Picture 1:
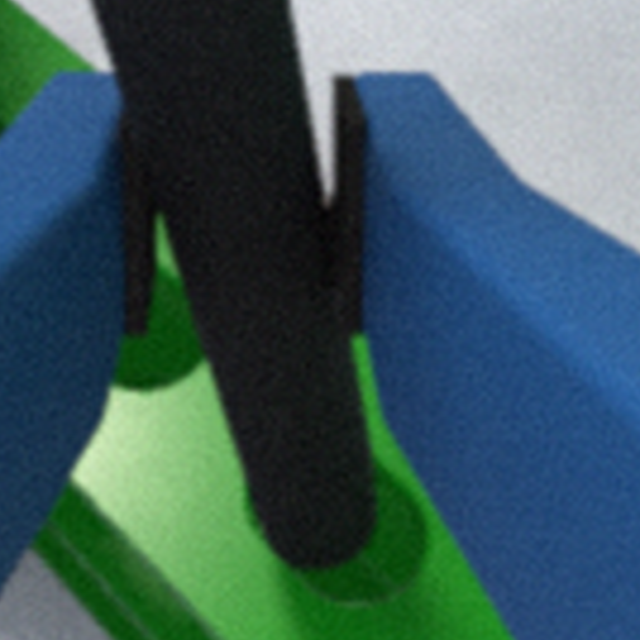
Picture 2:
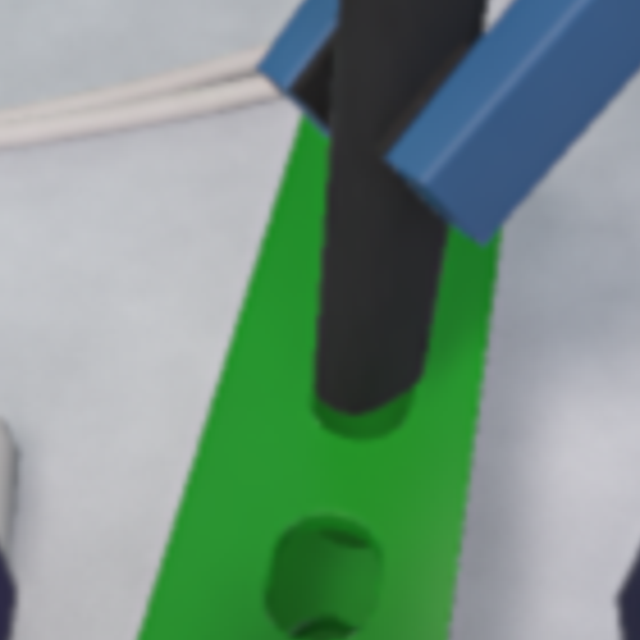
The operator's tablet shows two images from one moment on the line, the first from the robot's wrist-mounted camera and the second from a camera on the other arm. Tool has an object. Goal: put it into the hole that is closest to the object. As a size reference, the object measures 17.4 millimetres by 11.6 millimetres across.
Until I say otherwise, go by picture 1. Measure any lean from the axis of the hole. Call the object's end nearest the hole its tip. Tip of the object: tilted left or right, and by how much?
Right by 5°

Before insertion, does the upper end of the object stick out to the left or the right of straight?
left

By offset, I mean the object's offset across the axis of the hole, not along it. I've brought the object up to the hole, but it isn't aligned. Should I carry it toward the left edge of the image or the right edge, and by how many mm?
The right edge, 1.7 mm

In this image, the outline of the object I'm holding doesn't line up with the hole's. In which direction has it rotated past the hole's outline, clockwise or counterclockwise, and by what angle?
Clockwise, 42°.

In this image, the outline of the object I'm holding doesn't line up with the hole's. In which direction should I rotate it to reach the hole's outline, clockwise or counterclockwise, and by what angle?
Counterclockwise, 42°.

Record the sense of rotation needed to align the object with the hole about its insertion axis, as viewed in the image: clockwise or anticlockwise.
anticlockwise
